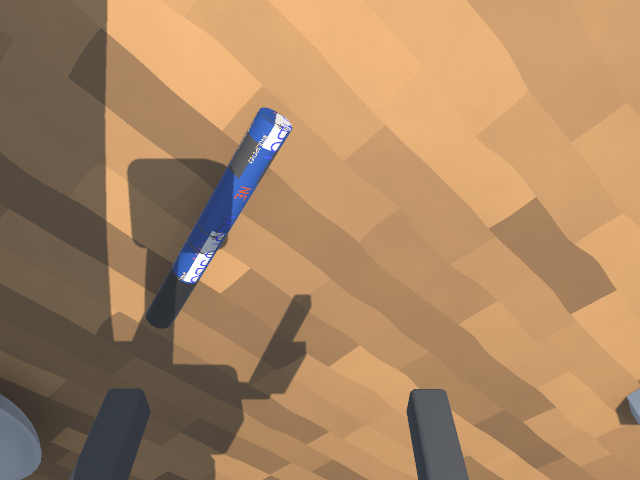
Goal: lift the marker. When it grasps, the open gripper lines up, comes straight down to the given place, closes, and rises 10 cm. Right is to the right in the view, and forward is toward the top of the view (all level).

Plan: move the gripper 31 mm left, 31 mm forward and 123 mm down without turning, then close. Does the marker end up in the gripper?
No.

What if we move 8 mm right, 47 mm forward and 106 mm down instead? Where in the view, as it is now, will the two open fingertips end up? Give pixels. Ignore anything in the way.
[227, 80] and [399, 81]

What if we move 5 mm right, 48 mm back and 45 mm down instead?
[222, 375] and [388, 375]

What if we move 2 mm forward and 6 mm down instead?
[154, 373] and [404, 374]
